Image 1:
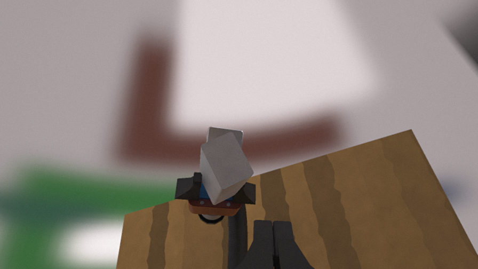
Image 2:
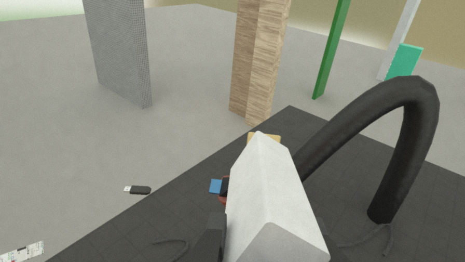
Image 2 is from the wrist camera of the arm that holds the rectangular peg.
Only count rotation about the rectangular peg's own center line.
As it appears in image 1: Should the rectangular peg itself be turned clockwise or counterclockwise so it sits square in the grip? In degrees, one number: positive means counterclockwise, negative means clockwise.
-31
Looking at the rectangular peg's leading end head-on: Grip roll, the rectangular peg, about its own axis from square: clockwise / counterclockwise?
counterclockwise
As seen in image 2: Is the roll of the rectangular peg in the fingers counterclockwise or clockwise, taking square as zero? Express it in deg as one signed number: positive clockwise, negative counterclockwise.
31
